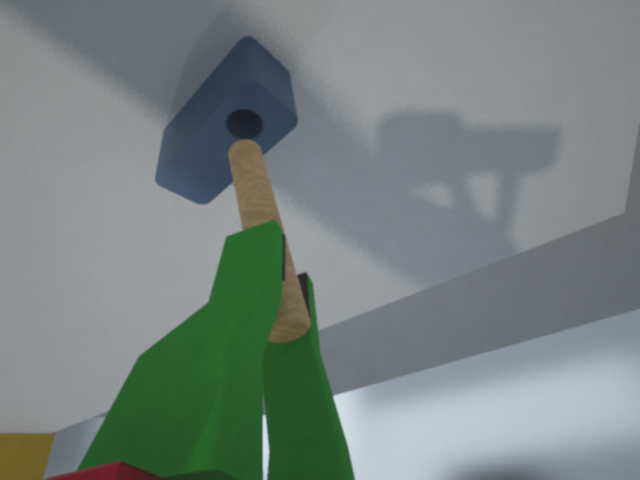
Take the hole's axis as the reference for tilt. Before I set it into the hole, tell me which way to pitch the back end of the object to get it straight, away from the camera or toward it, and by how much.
Away from the camera by 5°
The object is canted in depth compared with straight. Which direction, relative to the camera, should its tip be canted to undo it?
Toward the camera
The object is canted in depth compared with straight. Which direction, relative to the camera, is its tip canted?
Away from the camera
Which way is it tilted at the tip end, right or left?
left
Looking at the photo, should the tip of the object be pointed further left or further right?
It should be pointed further right.
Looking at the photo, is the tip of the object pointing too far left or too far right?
It's pointing too far left.
